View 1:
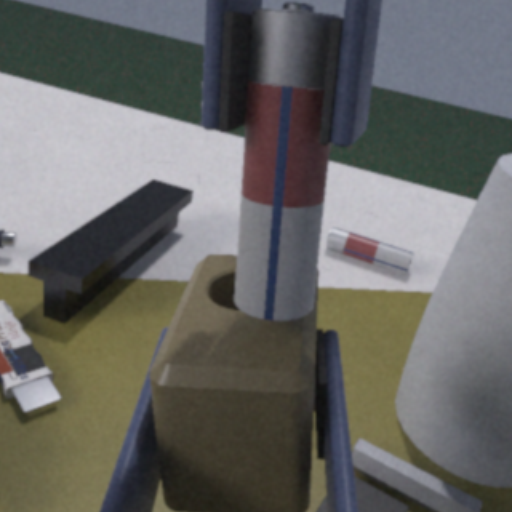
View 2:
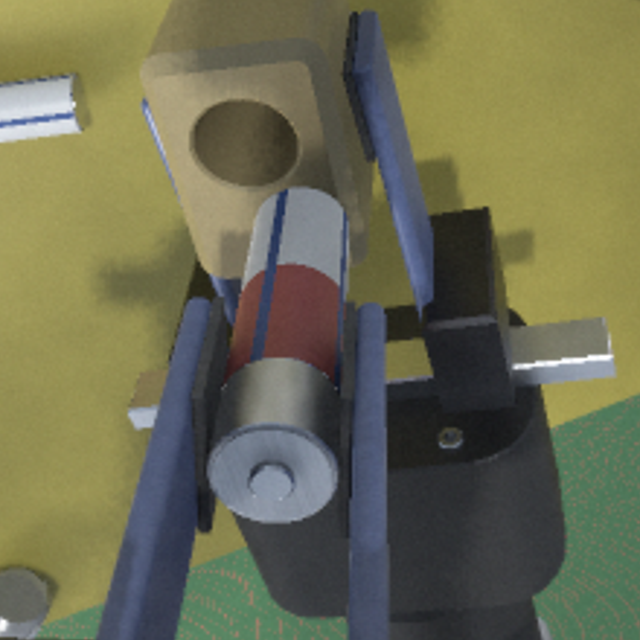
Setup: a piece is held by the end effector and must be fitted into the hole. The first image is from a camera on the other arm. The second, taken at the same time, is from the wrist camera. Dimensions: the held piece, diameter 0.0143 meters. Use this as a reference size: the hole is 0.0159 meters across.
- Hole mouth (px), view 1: (247, 287)
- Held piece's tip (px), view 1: (274, 303)
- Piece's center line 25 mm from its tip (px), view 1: (285, 168)
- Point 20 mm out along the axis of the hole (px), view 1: (245, 196)
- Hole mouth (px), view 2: (245, 146)
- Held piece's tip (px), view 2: (302, 227)
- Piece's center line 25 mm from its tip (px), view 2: (289, 331)
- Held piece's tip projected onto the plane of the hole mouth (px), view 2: (305, 208)
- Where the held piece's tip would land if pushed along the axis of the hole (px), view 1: (274, 324)

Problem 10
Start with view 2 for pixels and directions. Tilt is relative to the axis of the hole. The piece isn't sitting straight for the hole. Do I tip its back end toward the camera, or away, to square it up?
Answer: Away

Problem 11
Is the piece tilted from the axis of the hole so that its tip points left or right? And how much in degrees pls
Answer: 0.8 degrees left

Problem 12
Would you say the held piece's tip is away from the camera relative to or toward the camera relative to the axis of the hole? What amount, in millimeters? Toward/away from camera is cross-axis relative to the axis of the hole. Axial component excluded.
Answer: 9.3 mm away

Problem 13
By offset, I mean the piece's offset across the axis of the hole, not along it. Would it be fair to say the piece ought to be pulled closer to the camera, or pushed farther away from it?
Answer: pulled

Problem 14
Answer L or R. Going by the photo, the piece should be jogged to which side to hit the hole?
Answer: L

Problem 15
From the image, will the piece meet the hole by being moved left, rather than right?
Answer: Yes
